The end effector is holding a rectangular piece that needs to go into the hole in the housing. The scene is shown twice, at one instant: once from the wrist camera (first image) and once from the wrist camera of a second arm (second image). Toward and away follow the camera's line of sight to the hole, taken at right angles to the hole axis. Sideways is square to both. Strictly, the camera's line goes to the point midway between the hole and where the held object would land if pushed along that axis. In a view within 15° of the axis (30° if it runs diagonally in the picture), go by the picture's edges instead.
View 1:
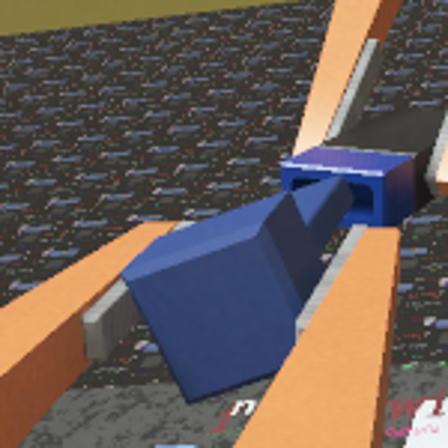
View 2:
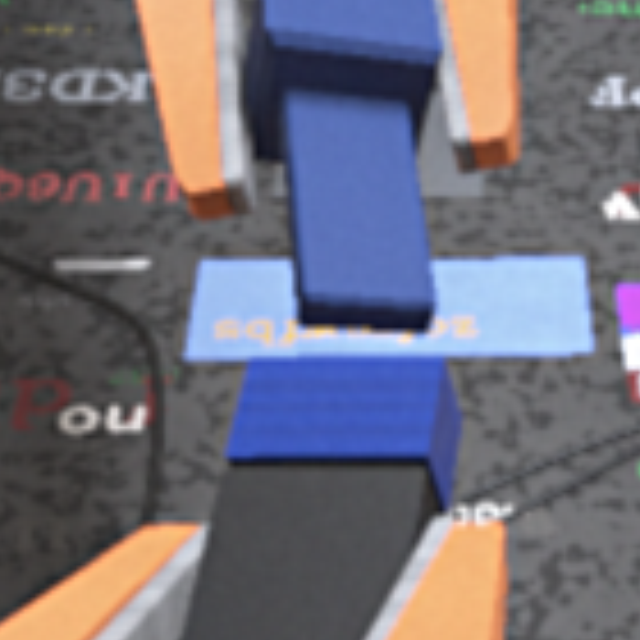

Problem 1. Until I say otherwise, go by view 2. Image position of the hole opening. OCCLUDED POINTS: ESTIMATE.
[359, 384]

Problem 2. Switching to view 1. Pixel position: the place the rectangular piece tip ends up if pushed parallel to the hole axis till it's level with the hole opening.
[331, 189]

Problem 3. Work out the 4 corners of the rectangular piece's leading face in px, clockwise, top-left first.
[270, 202], [341, 177], [351, 198], [280, 223]

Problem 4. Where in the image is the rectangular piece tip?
[311, 200]

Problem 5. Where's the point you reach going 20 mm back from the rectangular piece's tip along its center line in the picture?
[272, 251]

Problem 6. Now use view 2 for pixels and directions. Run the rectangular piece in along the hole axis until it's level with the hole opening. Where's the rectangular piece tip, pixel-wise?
[356, 374]

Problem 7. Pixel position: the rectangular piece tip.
[367, 319]

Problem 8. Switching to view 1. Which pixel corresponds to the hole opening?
[332, 198]

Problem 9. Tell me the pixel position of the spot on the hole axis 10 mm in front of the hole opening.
[298, 218]

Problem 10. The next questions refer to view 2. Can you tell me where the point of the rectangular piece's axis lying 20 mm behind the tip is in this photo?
[349, 163]

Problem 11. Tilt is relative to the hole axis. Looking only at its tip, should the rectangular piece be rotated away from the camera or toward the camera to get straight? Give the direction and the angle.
Away from the camera, 6°

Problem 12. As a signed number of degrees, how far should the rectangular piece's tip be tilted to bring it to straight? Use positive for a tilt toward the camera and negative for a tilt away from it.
-6°

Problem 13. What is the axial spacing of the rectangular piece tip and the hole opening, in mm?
6.1

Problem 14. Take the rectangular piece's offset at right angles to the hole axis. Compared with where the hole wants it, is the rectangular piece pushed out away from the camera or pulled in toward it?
Pulled in

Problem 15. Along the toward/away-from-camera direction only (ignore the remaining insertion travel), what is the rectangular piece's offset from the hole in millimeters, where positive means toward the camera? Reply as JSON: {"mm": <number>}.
{"mm": 1.4}

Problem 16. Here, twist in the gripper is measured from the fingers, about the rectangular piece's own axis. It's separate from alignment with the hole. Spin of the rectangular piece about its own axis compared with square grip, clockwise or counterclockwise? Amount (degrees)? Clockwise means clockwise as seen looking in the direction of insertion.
22 deg counterclockwise

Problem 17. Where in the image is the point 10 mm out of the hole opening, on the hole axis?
[376, 295]

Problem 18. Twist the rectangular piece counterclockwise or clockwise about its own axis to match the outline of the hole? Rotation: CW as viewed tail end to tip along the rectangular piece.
clockwise

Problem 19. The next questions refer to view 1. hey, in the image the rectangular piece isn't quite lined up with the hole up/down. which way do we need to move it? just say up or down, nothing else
down
